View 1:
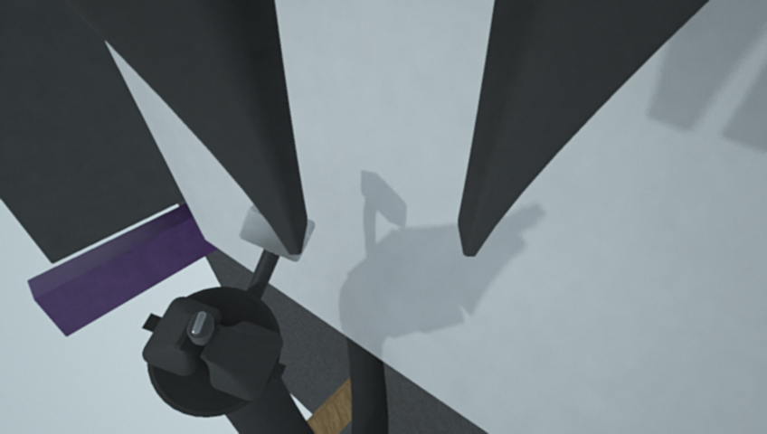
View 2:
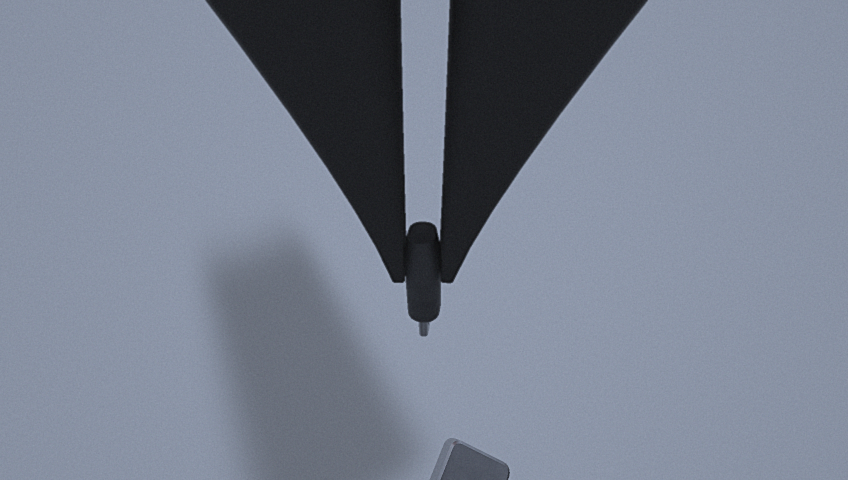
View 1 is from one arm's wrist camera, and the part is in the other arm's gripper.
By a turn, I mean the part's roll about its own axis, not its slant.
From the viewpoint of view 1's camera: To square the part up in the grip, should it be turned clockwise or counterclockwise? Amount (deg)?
Clockwise, 9°
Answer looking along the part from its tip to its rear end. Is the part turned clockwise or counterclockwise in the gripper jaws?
Counterclockwise
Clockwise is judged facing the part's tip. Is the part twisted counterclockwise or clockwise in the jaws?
Counterclockwise
